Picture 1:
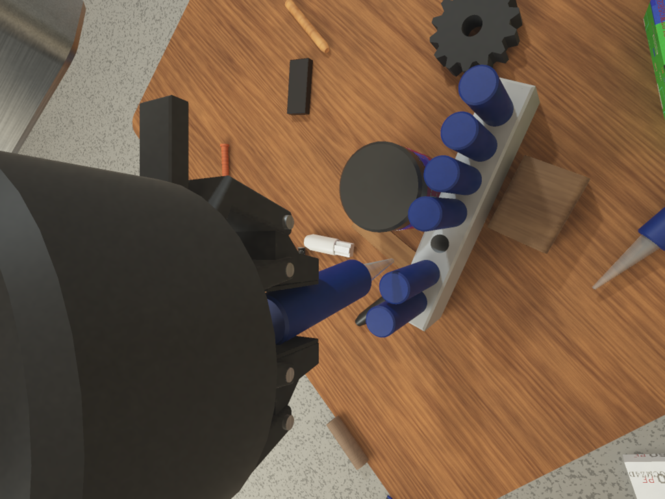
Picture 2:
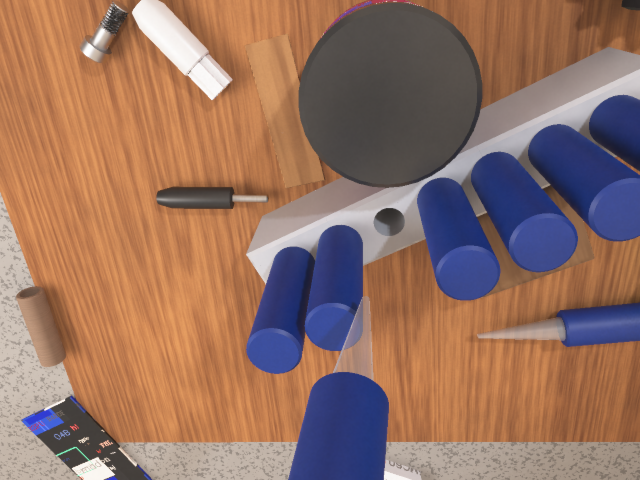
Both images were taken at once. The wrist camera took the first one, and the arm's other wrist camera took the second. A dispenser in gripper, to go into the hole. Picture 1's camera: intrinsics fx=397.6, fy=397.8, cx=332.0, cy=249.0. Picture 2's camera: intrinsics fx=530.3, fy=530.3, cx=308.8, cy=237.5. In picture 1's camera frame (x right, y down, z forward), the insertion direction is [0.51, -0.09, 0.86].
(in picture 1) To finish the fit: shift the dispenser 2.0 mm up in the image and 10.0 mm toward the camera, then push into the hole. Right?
No. Swing the dispenser's back end 4° up in the image and 4° toward the camera, pivoting on its tip. Then make that move, and push it straight in.

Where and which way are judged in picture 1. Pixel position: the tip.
(392, 260)

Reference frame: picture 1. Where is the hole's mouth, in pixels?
(439, 243)

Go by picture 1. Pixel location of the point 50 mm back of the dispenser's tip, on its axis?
(345, 282)

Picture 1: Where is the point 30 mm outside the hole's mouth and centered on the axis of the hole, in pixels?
(426, 247)

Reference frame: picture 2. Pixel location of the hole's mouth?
(389, 222)

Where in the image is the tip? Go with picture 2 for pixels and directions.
(365, 299)

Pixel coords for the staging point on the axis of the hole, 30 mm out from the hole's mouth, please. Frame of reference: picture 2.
(393, 256)

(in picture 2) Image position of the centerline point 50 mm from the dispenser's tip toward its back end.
(344, 426)

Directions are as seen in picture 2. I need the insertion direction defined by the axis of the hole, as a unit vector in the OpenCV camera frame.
[0.09, -0.43, 0.90]

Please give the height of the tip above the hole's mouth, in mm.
62.6 mm

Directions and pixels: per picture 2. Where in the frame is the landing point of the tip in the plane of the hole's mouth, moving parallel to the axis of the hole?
(364, 217)

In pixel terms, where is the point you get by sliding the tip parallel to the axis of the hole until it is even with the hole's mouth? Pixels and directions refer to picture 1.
(426, 250)

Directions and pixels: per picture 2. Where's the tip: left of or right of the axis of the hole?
left

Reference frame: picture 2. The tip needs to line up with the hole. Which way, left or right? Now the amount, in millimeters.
right, 9.8 mm

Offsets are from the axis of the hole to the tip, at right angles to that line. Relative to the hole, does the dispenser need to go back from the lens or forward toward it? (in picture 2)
Back from the lens, 2.8 mm.

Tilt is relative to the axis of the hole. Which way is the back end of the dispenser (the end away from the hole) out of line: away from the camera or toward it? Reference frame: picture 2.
Away from the camera

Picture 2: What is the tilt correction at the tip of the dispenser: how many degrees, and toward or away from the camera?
2° away from the camera
